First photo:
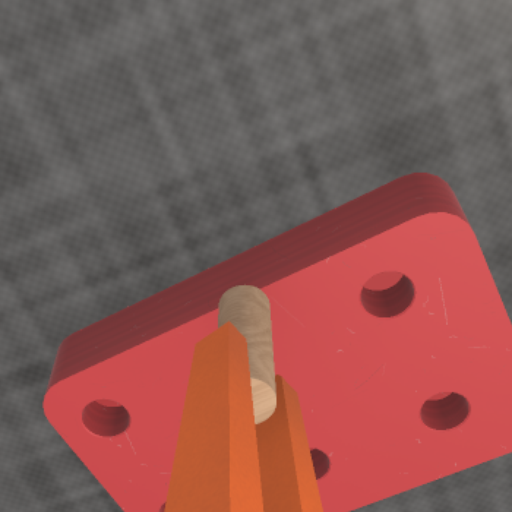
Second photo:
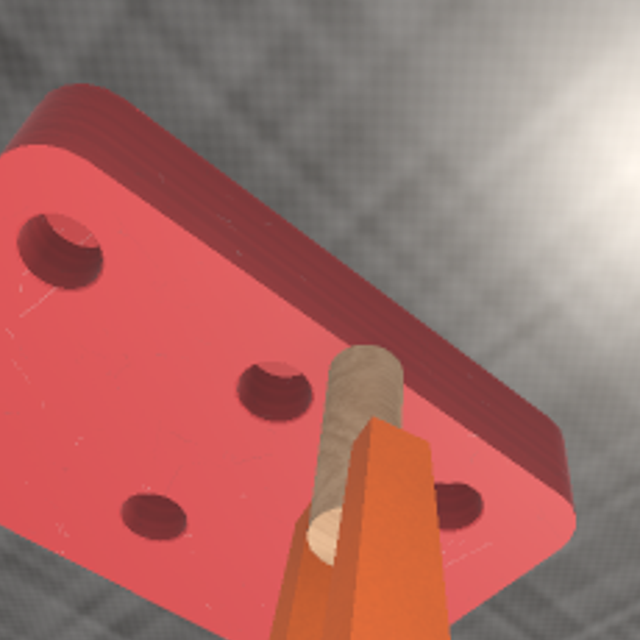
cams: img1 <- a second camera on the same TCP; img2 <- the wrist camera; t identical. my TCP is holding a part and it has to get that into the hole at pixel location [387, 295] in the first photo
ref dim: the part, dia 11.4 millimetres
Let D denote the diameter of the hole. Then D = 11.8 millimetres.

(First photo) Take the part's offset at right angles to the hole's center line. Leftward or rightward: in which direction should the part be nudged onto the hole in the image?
Rightward

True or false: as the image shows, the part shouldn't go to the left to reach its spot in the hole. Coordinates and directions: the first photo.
True
